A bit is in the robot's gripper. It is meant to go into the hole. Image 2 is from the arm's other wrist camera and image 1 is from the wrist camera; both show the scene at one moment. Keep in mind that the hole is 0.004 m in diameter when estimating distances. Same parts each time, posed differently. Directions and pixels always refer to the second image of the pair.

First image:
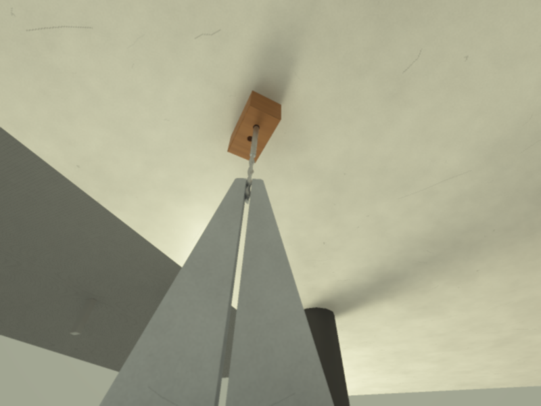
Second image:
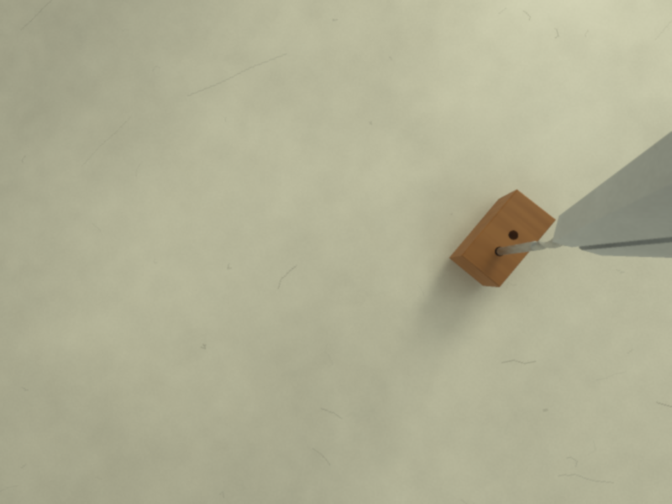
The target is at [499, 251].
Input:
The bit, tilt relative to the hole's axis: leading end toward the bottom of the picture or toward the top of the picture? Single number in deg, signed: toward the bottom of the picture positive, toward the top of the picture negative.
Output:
0
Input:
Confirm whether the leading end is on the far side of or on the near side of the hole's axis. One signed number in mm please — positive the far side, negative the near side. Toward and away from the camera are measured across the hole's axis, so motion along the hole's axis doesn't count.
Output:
0
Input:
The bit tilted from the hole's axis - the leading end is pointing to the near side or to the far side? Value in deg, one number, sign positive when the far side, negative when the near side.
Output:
0
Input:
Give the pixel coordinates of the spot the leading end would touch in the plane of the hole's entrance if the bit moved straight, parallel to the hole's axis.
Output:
[499, 251]
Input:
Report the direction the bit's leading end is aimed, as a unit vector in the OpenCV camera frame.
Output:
[0.05, 0.07, 1.00]

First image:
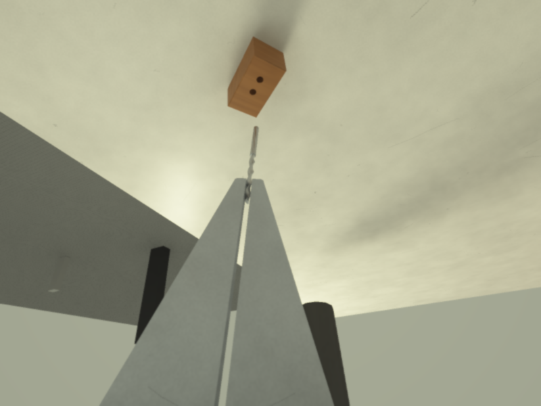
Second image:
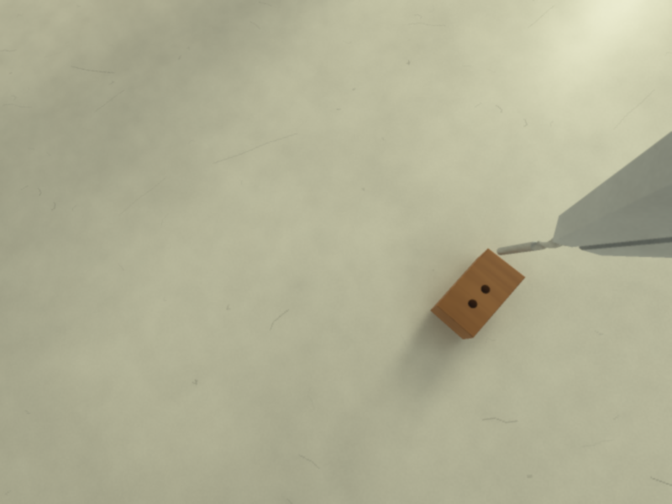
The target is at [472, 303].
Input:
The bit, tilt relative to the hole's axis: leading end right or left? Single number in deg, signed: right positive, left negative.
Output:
-3
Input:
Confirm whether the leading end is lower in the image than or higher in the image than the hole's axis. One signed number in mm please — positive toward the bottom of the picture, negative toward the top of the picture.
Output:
-19
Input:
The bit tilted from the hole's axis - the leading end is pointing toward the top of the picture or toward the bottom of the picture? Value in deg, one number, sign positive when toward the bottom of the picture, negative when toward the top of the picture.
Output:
-12
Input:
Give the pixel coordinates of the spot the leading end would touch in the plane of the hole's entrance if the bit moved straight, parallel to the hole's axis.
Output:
[487, 261]
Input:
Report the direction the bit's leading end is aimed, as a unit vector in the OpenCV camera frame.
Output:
[0.05, 0.07, 1.00]

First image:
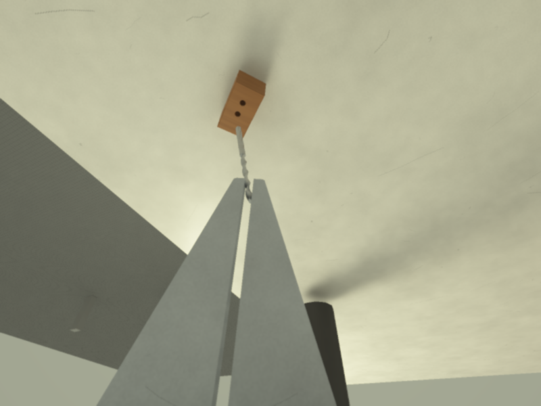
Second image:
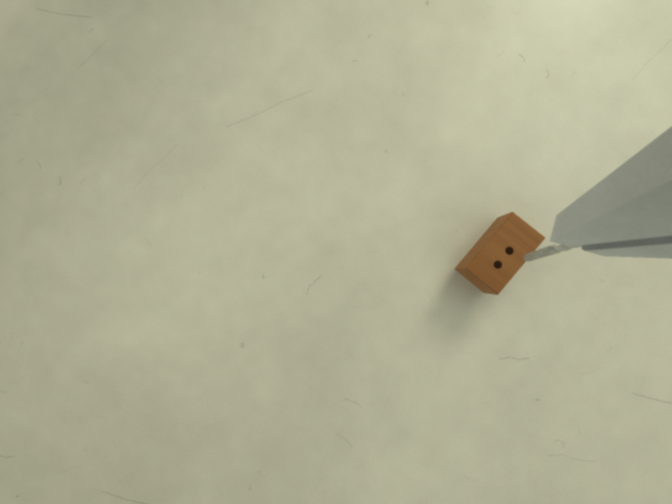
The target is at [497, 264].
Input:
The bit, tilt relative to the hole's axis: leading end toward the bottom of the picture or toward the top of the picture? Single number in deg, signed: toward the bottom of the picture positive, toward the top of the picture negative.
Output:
4
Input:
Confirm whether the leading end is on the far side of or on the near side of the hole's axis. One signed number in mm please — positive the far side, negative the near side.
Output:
1
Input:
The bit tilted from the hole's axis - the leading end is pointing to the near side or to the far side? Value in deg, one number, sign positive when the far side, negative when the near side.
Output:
11
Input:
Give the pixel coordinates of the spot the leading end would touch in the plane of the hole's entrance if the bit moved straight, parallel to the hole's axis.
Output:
[498, 260]
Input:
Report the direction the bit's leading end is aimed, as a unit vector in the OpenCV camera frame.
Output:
[0.24, 0.12, 0.96]

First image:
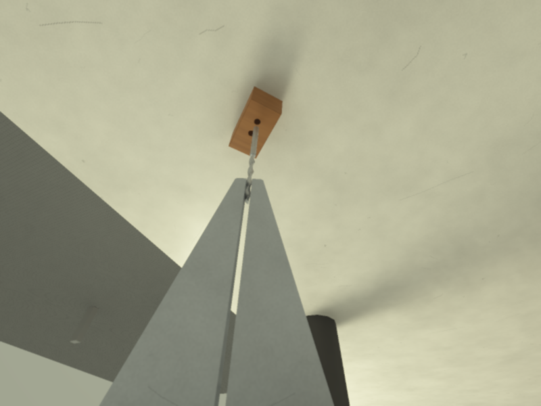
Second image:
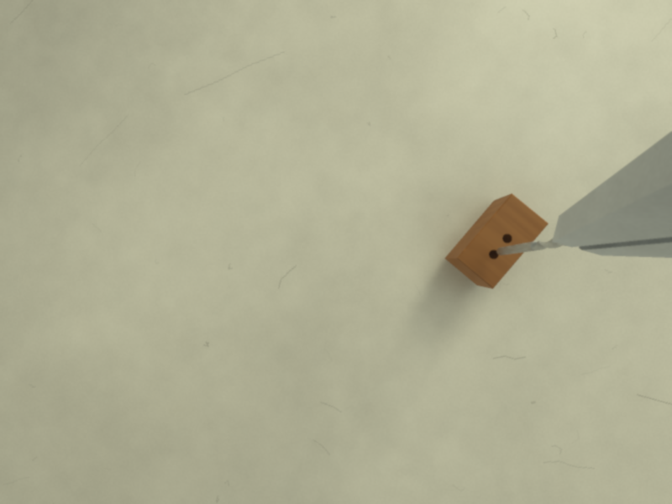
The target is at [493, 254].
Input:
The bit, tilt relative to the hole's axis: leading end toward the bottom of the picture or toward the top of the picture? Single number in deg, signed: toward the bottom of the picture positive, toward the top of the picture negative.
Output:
3
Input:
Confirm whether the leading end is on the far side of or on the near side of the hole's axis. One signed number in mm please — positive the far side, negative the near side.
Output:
0
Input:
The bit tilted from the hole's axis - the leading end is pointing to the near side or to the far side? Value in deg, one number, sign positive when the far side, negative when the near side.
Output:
1
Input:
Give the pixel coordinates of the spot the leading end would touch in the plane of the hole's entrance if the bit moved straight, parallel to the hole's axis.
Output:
[494, 251]
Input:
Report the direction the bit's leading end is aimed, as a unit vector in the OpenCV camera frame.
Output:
[0.05, 0.07, 1.00]
